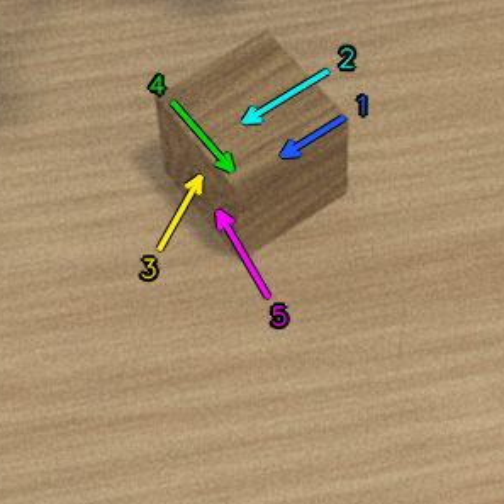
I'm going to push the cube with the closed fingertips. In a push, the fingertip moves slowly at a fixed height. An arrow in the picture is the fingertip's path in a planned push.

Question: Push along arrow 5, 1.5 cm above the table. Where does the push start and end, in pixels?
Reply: From [267, 296] to [218, 212]

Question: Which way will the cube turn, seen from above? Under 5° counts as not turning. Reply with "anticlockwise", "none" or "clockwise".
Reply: clockwise
